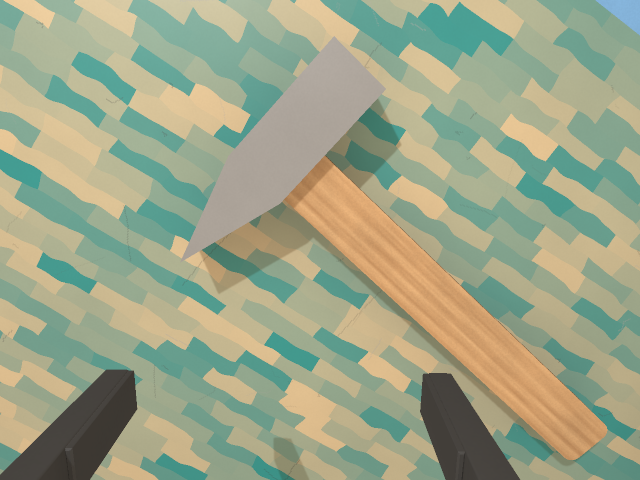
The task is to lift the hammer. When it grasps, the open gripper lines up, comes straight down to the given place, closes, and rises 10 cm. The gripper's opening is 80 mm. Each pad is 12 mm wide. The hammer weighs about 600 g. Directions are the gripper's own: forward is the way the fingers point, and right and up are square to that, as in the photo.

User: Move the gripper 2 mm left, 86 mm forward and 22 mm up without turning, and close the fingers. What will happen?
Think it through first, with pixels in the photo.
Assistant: Open fingertips: (203, 243) and (378, 246)
Their height above the table: 13 mm
Way in: a finger hits the hammer at (193, 238).
Answer: A finger hits the hammer on the way in.

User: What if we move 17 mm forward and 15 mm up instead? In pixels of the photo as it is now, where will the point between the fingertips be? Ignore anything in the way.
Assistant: (283, 315)

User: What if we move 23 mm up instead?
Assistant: (278, 313)

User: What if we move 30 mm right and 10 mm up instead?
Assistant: (387, 360)

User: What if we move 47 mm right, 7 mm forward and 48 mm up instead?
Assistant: (451, 218)

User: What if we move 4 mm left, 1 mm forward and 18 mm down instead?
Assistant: (265, 445)

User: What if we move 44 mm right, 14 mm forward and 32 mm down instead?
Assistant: (418, 456)

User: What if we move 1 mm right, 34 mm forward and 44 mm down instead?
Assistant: (290, 446)

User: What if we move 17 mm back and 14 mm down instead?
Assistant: (273, 478)
